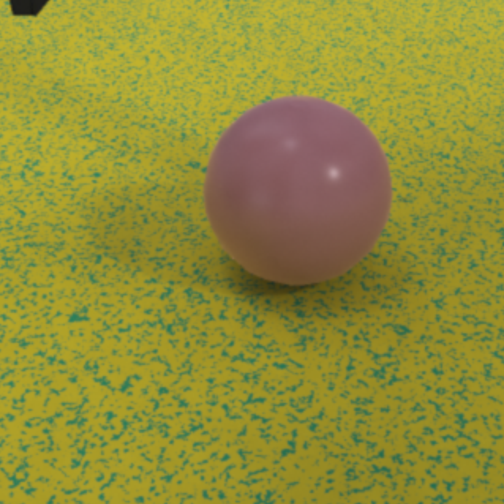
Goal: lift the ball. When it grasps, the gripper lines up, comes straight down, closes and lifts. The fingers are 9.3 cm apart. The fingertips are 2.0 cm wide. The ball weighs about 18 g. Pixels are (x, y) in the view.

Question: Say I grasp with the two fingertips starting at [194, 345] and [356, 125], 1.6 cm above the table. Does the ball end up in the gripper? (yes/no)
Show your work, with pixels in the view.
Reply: Way in: clear.
The fingers overlap it by 2.3 cm from their tips.
Width at the pads: 3.7 cm
Once gripped, the pads press on it head-on.
Weight: about 18 g
Center of mass: [298, 190], 0.1 cm horizontally from the middle of where it's gripped
The pads can hold that.
Answer: yes
